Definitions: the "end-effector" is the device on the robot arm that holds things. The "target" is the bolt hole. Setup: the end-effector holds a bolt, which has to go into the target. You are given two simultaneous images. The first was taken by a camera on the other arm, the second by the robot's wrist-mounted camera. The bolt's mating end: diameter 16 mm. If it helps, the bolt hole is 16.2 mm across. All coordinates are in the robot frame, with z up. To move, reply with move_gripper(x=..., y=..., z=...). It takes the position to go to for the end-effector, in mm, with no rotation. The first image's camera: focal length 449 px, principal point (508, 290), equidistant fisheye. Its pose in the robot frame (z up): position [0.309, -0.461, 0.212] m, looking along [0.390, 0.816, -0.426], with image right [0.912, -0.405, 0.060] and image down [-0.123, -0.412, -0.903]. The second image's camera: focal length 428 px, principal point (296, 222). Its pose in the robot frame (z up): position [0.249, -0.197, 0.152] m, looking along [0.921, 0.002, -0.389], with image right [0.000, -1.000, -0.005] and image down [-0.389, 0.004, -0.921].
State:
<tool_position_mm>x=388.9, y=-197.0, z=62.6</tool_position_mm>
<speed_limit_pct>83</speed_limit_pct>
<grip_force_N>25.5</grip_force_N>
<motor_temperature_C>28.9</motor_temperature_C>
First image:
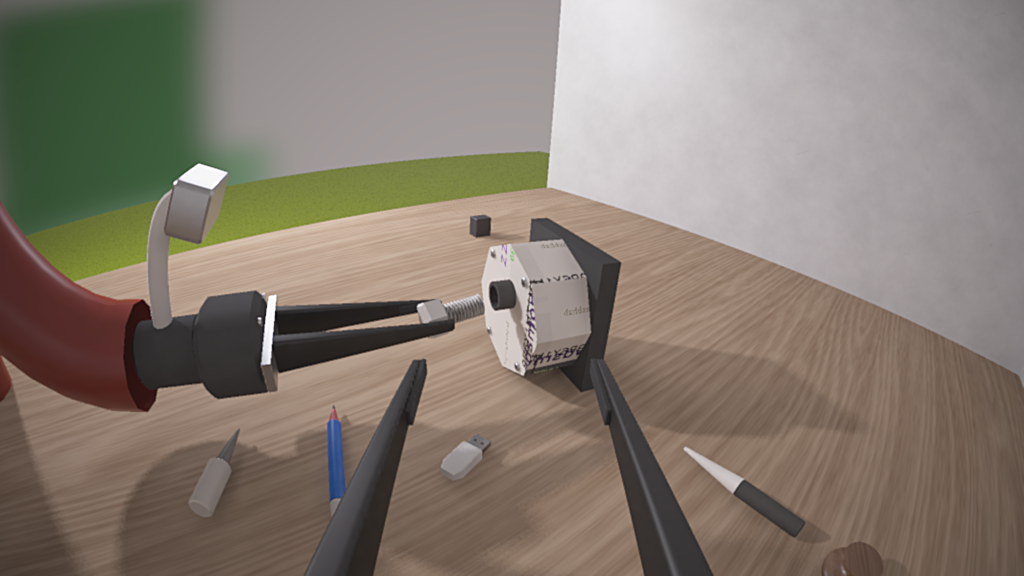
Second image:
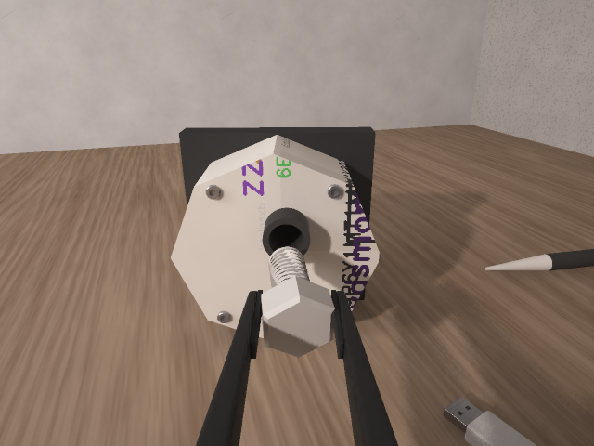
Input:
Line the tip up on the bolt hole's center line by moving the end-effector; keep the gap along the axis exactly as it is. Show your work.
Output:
Now at x=388.9, y=-197.0, z=62.6
Move by x=0.0, y=0.2, z=5.2
x: 388.9 + 0.0 = 388.9
y: -197.0 + 0.2 = -196.8
z: 62.6 + 5.2 = 67.8
Answer: move_gripper(x=388.9, y=-196.8, z=67.8)
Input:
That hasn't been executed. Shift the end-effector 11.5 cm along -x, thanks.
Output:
move_gripper(x=273.9, y=-197.0, z=62.6)
